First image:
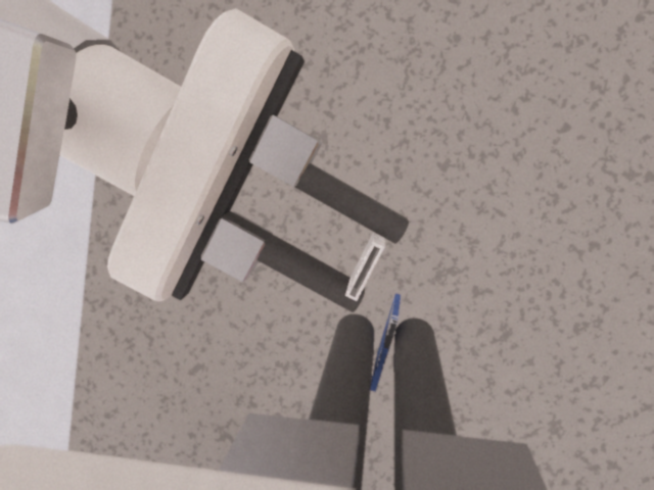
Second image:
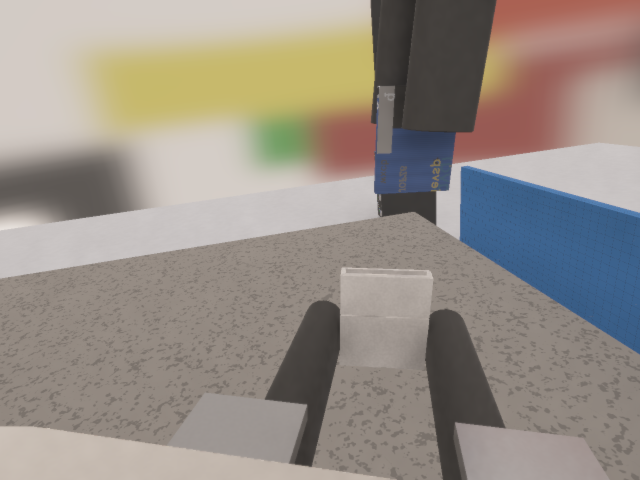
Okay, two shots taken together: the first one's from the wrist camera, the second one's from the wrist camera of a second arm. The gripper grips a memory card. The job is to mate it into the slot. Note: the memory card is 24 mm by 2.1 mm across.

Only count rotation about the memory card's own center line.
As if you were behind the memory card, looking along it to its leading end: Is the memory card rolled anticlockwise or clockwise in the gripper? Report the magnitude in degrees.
14° clockwise

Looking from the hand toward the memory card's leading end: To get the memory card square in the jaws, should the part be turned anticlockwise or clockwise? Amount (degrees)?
14° anticlockwise

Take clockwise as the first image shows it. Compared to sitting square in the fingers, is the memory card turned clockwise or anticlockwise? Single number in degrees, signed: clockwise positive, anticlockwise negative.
14
